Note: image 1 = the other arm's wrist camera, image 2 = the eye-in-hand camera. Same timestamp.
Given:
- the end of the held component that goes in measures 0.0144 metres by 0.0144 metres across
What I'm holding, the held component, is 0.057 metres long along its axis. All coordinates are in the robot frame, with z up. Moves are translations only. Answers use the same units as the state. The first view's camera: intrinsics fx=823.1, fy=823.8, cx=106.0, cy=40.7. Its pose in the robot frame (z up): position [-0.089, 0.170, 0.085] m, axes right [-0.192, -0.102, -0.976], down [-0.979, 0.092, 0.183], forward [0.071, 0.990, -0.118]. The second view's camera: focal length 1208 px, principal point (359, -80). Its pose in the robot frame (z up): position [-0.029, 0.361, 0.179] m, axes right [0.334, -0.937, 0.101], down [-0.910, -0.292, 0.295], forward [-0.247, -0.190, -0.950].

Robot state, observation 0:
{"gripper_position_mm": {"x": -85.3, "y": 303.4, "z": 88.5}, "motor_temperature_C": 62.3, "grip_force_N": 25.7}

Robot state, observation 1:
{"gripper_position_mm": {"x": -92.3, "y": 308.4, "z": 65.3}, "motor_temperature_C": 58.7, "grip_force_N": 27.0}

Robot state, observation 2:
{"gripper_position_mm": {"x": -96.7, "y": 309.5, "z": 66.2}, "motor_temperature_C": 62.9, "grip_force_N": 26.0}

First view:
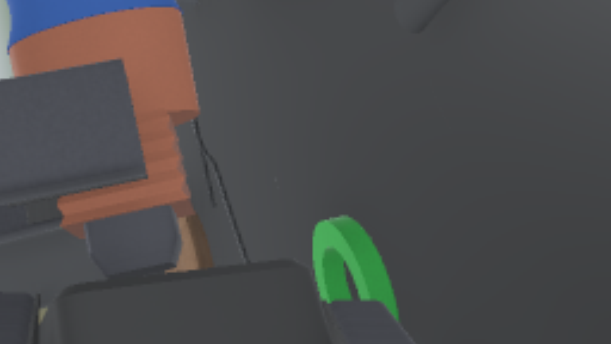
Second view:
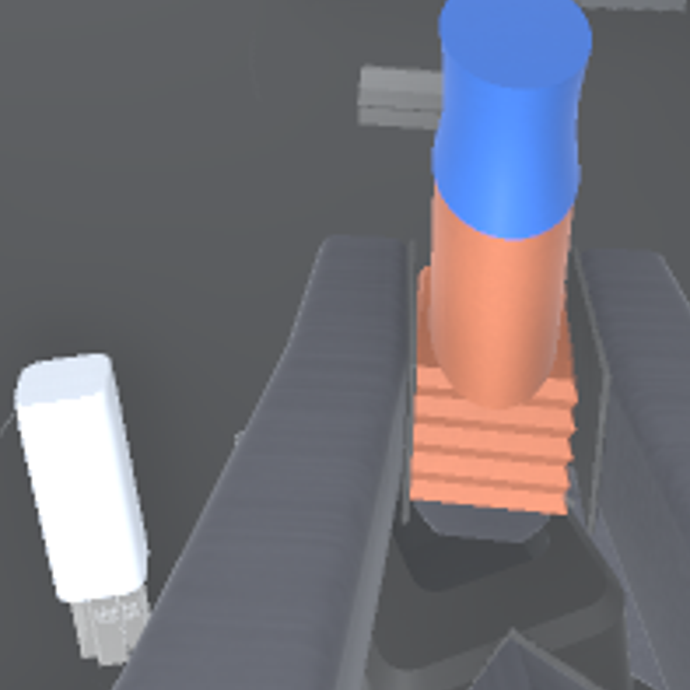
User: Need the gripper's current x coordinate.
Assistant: -96.7 mm

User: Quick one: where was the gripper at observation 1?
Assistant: {"x": -92.3, "y": 308.4, "z": 65.3}
